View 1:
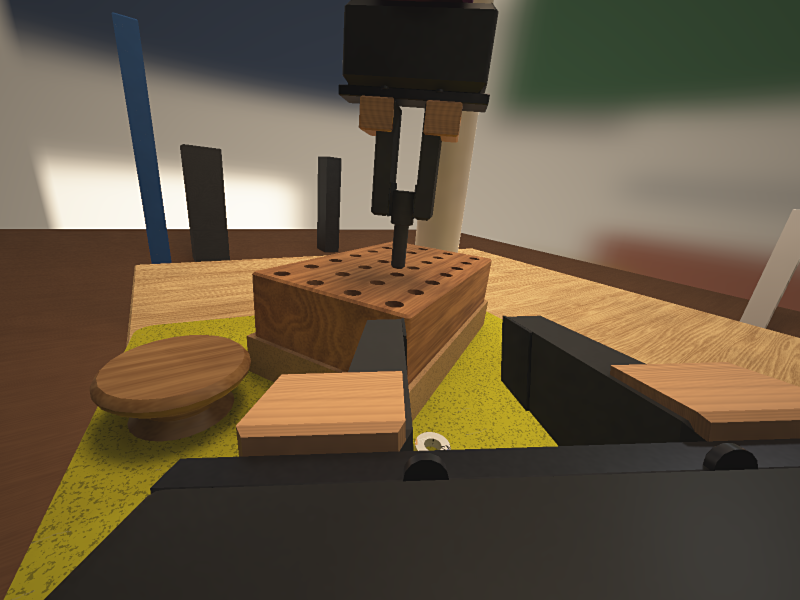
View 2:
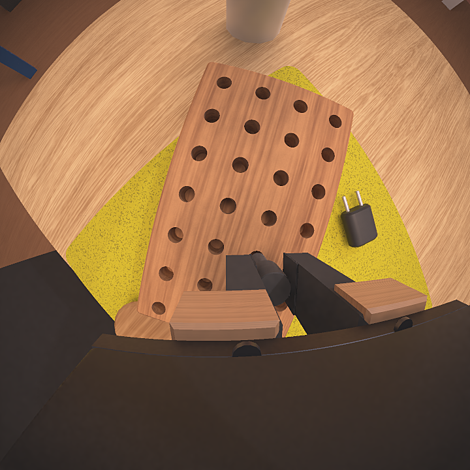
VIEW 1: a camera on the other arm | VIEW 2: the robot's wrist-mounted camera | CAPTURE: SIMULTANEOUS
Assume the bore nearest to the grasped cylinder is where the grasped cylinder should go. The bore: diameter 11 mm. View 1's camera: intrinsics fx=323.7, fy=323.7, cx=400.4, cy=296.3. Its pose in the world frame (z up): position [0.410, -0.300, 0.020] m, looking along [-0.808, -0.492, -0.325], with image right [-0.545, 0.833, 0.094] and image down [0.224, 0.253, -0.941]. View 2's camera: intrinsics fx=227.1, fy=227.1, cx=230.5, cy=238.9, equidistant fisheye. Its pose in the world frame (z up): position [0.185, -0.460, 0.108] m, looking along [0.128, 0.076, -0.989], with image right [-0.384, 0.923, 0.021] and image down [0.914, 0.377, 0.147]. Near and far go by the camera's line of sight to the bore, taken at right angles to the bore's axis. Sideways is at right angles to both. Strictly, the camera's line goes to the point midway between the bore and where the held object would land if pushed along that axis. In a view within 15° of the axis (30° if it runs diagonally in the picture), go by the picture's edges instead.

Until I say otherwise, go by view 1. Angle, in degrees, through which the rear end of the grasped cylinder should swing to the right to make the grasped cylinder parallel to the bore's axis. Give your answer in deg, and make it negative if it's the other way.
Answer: 0
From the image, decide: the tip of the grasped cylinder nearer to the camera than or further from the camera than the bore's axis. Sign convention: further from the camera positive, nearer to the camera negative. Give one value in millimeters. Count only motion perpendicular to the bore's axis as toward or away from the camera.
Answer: 0.2
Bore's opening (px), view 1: [397, 274]
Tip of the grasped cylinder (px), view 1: [397, 267]
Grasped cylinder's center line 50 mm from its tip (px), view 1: [404, 198]
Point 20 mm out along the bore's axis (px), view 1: [399, 248]
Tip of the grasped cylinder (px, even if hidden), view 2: [257, 260]
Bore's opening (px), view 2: [256, 258]
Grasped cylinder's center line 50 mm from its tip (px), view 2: [271, 286]
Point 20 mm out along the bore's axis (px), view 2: [260, 266]
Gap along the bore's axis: 5.3 mm
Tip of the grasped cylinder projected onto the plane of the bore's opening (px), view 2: [256, 258]
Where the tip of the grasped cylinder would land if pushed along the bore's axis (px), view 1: [397, 274]
